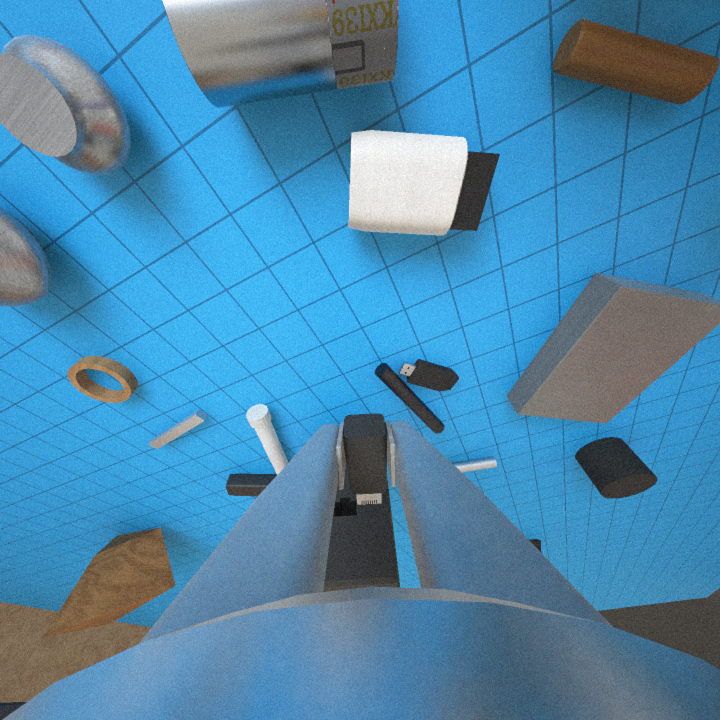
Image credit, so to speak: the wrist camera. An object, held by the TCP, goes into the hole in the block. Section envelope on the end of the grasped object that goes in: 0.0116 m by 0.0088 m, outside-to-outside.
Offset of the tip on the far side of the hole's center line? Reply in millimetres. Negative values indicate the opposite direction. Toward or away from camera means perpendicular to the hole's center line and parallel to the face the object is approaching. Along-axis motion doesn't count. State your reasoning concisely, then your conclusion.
Tip at (369,497), hole at (345,508)
Gap along the axis ≈ 15.2 mm
Pushed straight in, it lands at (369,511)
Its miss has a component of 5.8 px toward the camera
Scale that way ≈ 1.97 px/mm
Offset = 5.8 / 1.97 = 2.9 mm
Final answer: -2.9

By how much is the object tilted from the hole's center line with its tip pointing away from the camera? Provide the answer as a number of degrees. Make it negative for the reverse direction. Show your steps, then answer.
If it were straight, the object would be seen about 25° from end-on
It's seen about 25° from end-on
Its rear end leans 25 - 25 = 0°
Final answer: 0

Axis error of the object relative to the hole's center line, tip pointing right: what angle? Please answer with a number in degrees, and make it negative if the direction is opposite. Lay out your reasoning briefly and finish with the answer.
Tip at (369,497)
50 mm back along its center line: (365,435)
If it were straight, that would be at (366,435)
The difference has a component of 1.4 px left
At about 2.62 px/mm, that's 1.4 / 2.62 = 0.5 mm
Its rear end leans asin(0.5 / 50) = 1° that way, so its tip points right
Final answer: 1

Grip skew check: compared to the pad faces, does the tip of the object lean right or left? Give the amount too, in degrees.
right, 1°
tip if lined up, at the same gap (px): (342,495)
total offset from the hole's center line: 13.2 mm
